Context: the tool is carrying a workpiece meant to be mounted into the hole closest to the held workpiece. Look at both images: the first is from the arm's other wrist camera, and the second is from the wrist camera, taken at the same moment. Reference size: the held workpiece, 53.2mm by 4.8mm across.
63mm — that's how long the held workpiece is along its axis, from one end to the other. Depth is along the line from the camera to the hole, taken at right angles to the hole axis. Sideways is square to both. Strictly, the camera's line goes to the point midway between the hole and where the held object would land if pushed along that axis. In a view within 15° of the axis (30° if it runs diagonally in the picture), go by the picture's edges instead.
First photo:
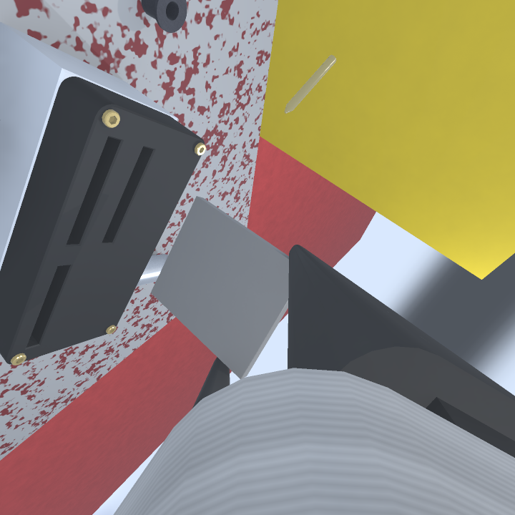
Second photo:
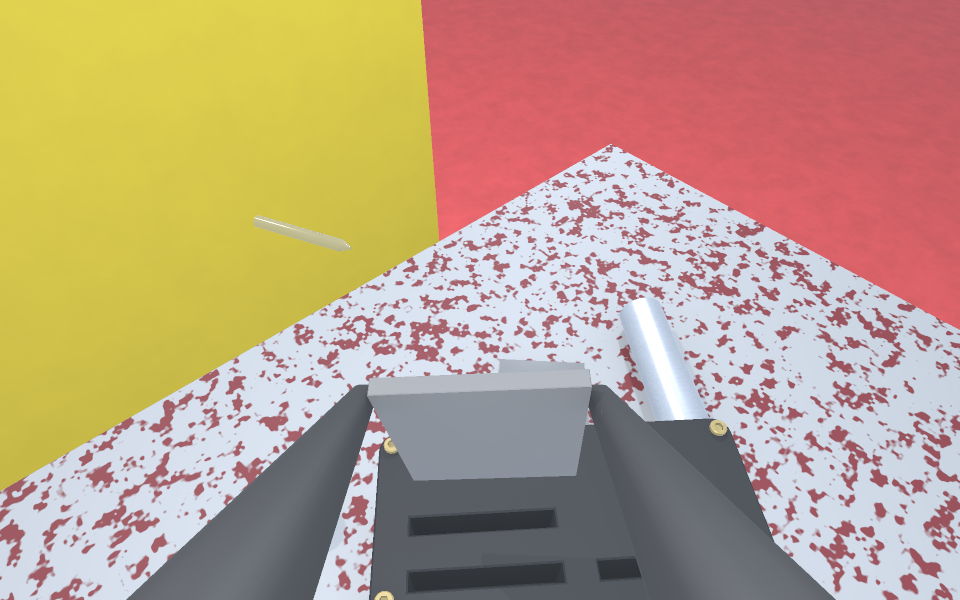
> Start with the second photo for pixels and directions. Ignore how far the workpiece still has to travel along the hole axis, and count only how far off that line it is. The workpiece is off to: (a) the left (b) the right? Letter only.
b
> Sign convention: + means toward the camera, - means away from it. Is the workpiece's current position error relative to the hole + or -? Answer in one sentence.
The error is -.
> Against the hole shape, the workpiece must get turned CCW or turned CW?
CCW
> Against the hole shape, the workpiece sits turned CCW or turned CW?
CW
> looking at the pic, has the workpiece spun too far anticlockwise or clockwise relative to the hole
clockwise
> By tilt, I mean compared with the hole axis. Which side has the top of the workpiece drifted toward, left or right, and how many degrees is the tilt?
Left, 4°
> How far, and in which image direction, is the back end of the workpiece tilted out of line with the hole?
4° to the left
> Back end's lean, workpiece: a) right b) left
b
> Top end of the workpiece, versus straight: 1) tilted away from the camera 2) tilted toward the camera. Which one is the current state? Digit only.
2
